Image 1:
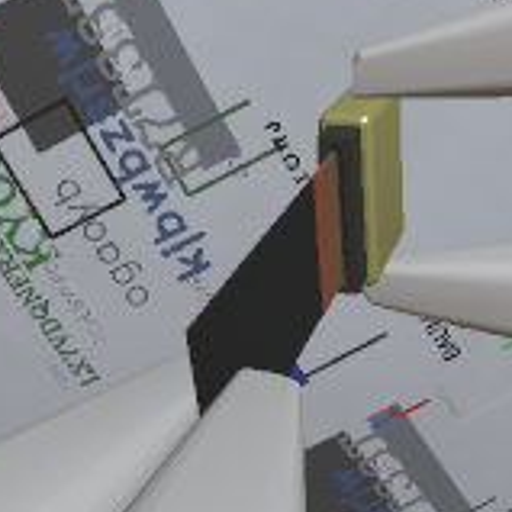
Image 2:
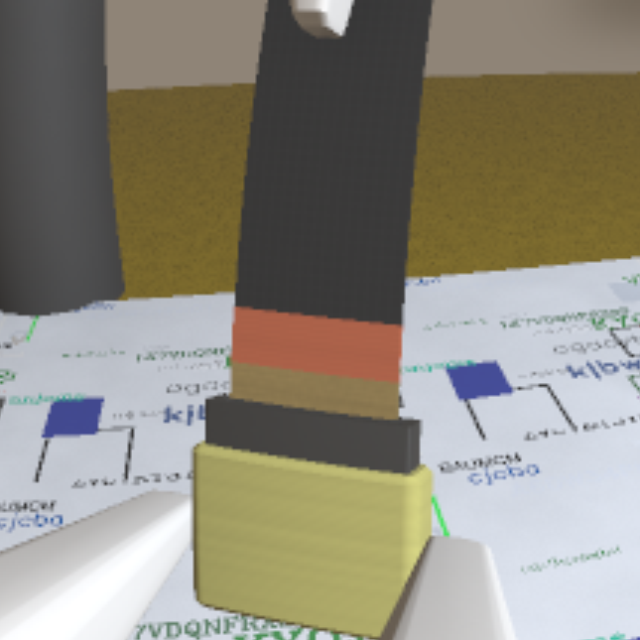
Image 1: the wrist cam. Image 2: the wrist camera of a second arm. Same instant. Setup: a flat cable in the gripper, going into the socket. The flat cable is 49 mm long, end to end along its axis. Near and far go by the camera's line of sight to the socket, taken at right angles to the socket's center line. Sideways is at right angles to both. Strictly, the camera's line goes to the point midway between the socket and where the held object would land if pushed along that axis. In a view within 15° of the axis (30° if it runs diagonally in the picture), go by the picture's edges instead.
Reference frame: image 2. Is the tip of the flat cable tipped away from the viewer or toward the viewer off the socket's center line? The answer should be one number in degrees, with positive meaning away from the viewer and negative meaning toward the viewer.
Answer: 0
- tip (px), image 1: (337, 218)
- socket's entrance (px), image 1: (337, 218)
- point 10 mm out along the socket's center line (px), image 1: (316, 248)
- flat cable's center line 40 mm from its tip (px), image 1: (234, 370)
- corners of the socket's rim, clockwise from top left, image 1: (328, 148), (339, 149), (347, 283), (337, 282)
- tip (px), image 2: (311, 408)
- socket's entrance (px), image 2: (311, 410)
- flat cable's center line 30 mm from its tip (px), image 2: (331, 128)
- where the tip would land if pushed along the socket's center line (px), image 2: (311, 410)
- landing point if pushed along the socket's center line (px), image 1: (337, 218)
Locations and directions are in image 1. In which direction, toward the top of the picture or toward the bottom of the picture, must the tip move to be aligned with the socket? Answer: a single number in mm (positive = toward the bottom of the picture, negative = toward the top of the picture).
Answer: 0.0
